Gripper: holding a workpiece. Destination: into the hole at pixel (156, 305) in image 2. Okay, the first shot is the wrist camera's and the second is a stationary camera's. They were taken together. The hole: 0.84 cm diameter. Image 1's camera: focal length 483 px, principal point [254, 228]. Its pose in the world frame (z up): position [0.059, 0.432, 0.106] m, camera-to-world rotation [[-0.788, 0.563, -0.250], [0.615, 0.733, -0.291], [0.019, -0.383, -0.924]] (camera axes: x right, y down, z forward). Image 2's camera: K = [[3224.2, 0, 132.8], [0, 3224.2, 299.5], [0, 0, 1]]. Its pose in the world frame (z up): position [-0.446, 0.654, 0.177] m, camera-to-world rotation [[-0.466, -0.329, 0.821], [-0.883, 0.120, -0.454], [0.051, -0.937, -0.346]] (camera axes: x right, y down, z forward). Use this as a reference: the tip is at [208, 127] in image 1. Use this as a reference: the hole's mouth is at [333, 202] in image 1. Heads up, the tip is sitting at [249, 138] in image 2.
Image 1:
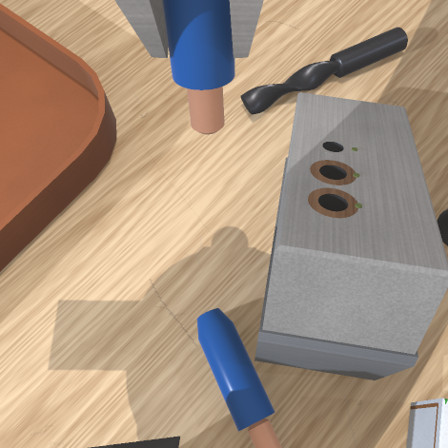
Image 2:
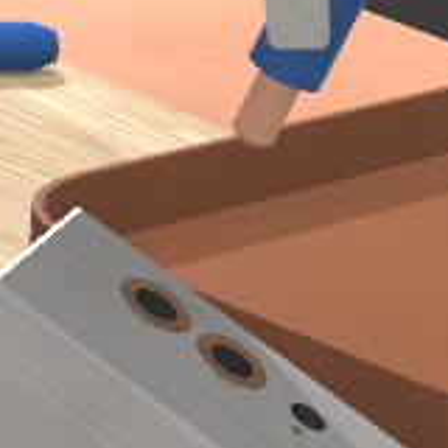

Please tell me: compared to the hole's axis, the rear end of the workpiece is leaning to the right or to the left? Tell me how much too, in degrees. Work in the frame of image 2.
left, 6°

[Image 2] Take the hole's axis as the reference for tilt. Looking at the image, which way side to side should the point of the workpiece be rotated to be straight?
Left

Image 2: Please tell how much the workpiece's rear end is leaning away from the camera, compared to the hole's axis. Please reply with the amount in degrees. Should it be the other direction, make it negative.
5

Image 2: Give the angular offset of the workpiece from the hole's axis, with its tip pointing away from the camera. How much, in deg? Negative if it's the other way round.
-5

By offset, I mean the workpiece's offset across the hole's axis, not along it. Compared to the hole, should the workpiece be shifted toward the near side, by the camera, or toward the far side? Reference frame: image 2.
Toward the near side, 35.0 mm.

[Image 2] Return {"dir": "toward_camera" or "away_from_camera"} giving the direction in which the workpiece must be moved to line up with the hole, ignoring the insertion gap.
{"dir": "toward_camera"}
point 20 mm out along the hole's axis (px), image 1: [348, 138]
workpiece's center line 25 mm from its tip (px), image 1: [199, 24]
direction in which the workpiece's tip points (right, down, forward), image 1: [0.00, 0.71, 0.71]
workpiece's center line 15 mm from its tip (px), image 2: [287, 66]
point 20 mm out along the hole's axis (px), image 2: [216, 216]
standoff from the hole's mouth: 20.3 mm
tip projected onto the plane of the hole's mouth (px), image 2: [191, 225]
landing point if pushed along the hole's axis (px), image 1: [205, 196]

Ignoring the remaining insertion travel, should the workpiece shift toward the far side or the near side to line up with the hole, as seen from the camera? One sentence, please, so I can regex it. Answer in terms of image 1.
It should shift toward the far side.

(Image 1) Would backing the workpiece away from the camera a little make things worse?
No
